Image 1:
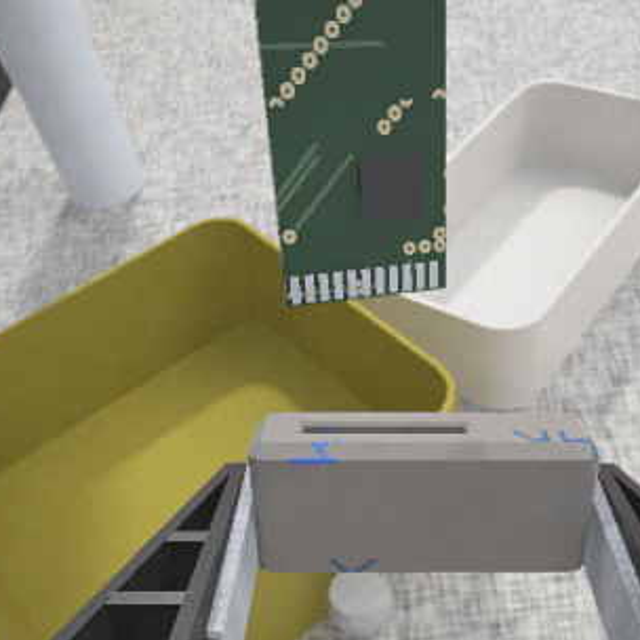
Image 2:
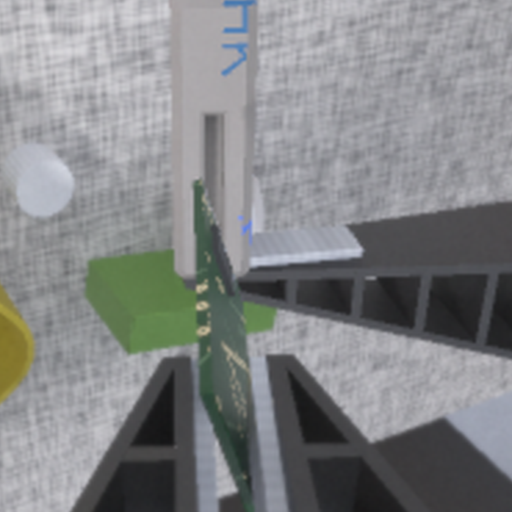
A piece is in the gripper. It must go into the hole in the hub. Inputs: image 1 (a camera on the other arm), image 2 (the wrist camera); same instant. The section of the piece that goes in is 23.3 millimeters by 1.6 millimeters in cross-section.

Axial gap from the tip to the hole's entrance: 20 mm
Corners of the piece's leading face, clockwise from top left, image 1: (285, 305), (442, 286), (446, 288), (288, 308)

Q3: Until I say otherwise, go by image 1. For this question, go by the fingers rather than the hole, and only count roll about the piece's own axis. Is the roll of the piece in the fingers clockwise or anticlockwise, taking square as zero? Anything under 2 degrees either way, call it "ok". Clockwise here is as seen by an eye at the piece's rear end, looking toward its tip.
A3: Anticlockwise
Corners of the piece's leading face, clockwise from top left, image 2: (192, 180), (202, 177), (242, 295), (233, 298)
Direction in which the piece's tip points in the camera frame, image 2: [0.02, -0.60, 0.80]
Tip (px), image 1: (368, 296)

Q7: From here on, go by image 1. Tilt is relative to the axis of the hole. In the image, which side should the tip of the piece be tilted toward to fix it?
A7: Left

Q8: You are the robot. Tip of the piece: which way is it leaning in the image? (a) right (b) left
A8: a
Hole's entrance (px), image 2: (214, 183)

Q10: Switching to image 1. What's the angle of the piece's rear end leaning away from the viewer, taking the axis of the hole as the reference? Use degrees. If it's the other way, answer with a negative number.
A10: +1
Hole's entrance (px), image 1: (383, 427)
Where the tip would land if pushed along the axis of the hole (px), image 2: (213, 195)
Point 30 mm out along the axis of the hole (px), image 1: (384, 221)
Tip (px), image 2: (218, 240)
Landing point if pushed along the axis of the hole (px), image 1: (368, 427)

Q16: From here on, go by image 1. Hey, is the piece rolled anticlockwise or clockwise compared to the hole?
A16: Anticlockwise
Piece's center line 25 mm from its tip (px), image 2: (224, 319)
